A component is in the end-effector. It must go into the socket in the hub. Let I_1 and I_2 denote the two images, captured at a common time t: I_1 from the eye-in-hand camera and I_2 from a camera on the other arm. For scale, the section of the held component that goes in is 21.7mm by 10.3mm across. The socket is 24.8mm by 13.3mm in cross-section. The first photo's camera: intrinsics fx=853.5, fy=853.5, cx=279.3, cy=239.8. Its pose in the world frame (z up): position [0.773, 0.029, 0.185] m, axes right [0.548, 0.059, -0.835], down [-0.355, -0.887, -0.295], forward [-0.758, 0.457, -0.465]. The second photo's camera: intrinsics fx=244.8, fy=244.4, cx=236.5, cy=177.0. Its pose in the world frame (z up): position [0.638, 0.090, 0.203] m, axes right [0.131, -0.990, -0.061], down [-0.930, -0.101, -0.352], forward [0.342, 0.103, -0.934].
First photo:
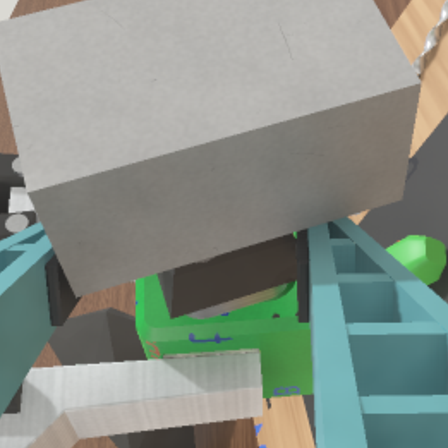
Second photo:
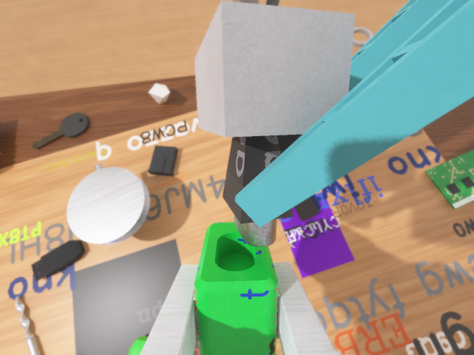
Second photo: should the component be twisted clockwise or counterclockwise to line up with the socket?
clockwise
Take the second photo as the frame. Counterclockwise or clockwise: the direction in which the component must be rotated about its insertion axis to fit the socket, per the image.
clockwise
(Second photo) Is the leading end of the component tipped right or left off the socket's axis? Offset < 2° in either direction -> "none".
none
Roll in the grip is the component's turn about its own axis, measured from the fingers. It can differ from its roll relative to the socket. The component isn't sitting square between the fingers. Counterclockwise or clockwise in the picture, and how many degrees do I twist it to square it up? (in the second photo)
Clockwise, 19°
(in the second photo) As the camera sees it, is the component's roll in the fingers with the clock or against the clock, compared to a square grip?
against the clock
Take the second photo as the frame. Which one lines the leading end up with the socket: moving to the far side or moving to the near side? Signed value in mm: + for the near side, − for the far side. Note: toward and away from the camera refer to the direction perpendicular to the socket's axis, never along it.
+0.3
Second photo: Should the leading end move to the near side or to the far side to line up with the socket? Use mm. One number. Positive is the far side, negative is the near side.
-0.3
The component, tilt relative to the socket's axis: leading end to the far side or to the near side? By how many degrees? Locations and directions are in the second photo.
0°
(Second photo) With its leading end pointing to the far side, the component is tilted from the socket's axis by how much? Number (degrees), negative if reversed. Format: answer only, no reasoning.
0
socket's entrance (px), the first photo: (232, 273)
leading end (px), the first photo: (231, 285)
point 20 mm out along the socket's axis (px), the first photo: (224, 214)
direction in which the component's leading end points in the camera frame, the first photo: [0.02, 0.54, 0.84]
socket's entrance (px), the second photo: (235, 249)
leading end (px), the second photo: (253, 231)
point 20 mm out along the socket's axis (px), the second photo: (234, 193)
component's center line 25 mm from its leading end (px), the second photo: (253, 158)
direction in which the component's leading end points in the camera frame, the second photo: [0.02, 0.97, 0.24]
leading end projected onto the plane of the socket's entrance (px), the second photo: (253, 248)
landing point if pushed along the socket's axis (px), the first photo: (234, 302)
